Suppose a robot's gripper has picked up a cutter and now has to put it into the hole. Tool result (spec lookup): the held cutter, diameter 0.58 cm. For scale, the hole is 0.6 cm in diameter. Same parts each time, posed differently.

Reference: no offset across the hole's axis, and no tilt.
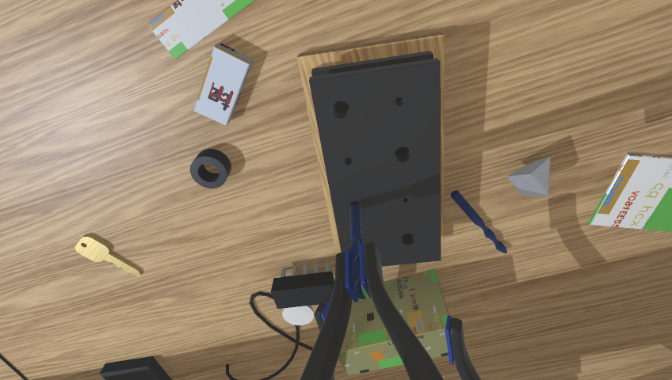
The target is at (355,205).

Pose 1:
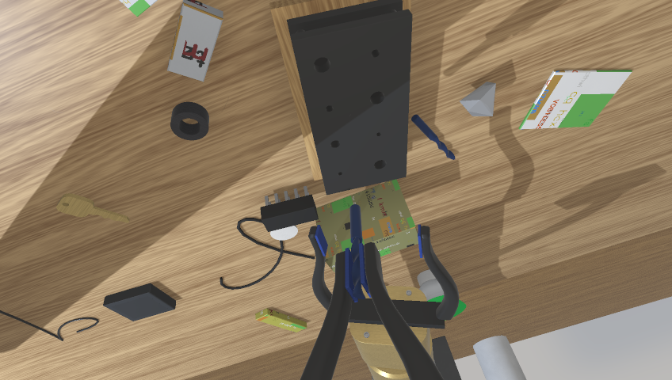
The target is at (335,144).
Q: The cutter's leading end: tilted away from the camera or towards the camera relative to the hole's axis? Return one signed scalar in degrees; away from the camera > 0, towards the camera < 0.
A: 20
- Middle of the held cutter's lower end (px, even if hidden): (355,208)

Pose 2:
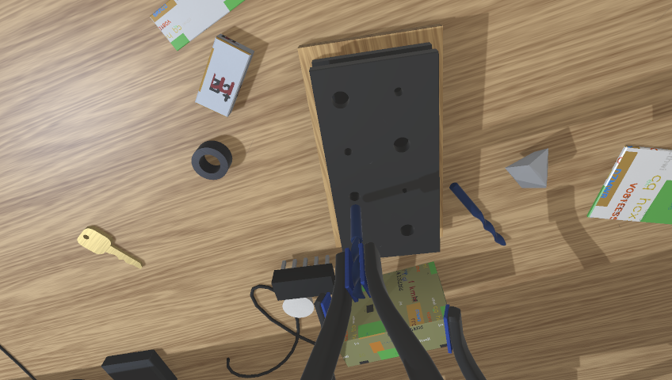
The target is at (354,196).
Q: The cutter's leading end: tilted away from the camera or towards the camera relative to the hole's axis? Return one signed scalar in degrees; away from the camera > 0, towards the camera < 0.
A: 0
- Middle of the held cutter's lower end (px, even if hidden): (355,208)

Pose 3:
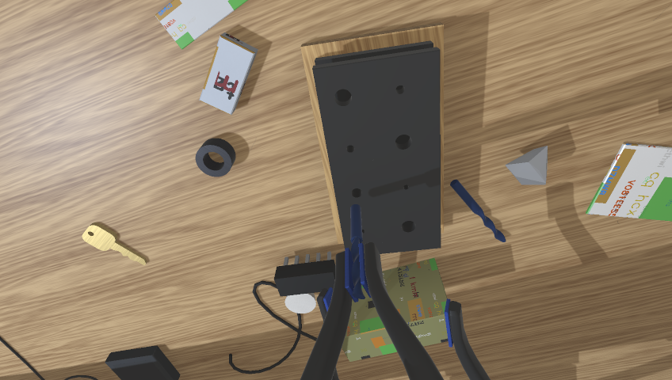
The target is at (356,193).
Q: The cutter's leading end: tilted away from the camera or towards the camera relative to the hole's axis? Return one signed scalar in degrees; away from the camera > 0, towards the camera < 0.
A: 0
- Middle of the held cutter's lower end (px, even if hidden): (355,207)

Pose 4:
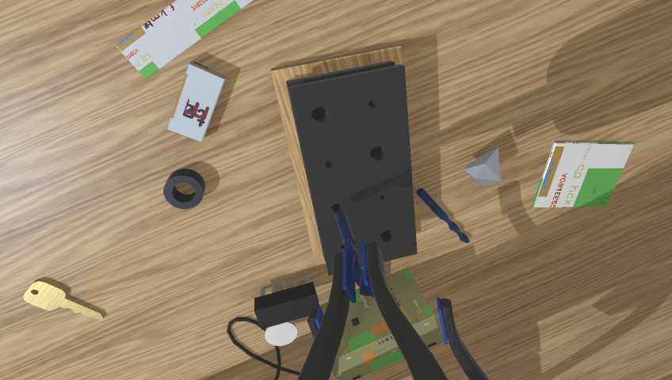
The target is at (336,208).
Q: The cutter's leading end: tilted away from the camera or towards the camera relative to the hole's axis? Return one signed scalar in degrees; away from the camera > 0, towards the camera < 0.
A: 0
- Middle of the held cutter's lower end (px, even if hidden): (340,214)

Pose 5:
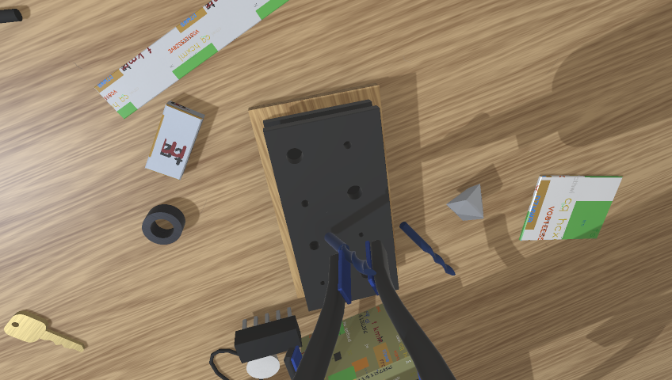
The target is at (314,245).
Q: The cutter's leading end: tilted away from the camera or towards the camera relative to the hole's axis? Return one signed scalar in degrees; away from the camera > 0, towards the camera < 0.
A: 17
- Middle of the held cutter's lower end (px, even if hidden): (329,237)

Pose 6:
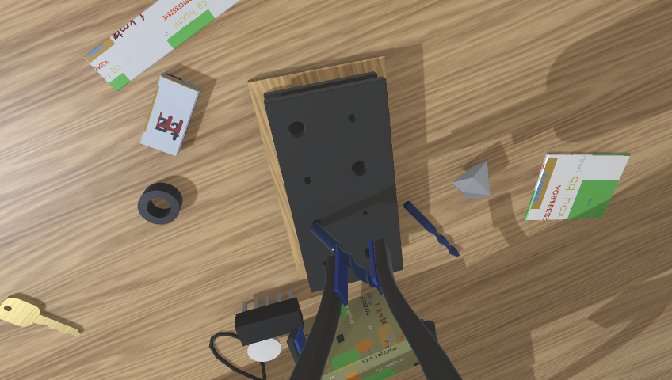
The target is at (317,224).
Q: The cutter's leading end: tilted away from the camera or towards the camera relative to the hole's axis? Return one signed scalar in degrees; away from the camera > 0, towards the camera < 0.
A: 4
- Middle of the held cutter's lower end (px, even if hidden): (315,227)
